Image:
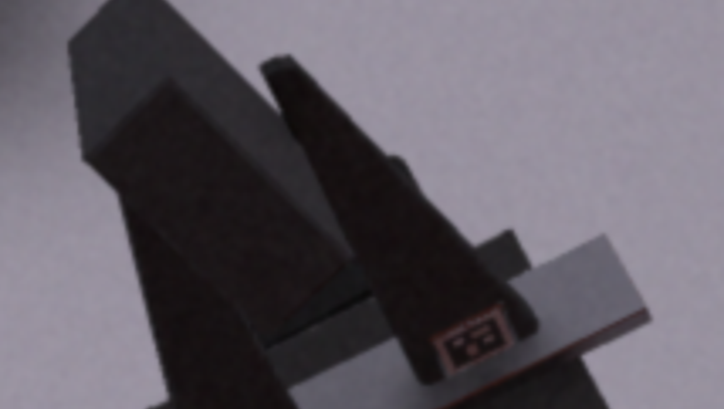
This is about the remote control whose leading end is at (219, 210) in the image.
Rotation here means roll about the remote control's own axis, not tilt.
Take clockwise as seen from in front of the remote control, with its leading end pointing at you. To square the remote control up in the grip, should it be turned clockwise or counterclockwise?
clockwise
